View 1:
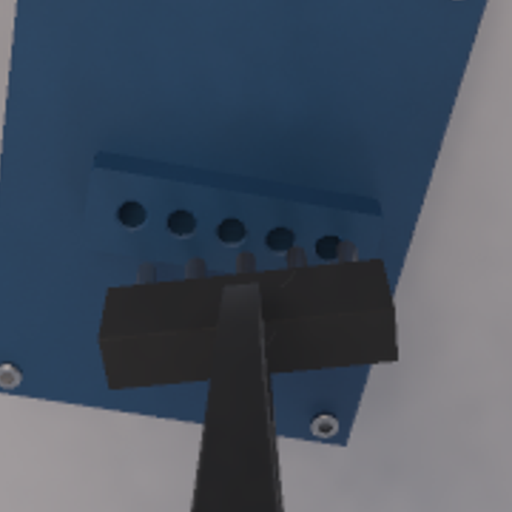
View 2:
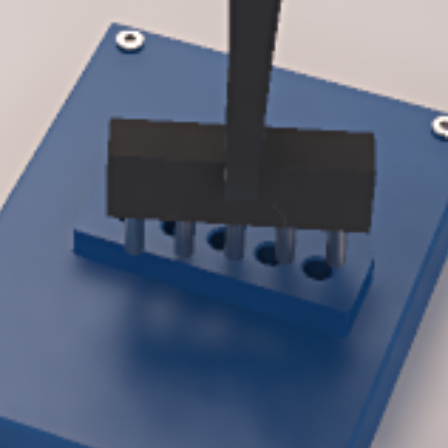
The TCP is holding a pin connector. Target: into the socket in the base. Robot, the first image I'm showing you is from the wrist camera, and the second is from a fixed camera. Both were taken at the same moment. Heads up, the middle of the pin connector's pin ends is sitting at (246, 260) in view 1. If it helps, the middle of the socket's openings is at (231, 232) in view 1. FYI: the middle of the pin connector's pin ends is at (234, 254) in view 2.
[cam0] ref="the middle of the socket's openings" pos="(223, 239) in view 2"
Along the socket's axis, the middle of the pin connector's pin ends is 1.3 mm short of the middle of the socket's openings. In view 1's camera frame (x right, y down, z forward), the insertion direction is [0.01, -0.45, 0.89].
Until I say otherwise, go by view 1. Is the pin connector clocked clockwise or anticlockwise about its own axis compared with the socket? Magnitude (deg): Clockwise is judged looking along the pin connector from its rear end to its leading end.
18 degrees anticlockwise

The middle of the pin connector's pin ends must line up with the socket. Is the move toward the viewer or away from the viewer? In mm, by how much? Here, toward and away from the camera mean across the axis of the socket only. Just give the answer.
4.3 mm toward

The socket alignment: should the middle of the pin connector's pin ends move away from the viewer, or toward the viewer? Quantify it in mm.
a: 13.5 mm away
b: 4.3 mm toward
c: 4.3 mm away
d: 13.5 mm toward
b
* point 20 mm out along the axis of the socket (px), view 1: (231, 303)
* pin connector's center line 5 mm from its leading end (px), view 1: (246, 276)
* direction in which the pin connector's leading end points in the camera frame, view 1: [0.01, -0.45, 0.89]
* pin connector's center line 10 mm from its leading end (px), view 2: (237, 209)
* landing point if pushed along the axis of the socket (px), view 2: (233, 260)
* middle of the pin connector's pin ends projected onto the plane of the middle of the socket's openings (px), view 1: (245, 255)

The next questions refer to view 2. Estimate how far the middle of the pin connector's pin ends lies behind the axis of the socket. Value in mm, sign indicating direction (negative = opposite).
-4.4

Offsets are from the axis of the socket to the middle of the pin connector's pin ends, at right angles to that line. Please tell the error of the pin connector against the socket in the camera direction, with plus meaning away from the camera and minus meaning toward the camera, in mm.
-4.4 mm

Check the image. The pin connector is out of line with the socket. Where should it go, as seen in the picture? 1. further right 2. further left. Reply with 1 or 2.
2

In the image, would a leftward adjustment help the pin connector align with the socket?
Yes
